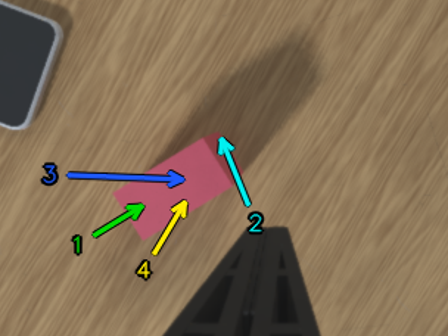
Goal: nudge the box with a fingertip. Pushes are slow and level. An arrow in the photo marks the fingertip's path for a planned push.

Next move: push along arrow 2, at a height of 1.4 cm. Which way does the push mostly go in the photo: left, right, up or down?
up

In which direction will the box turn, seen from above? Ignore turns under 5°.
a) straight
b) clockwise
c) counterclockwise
c
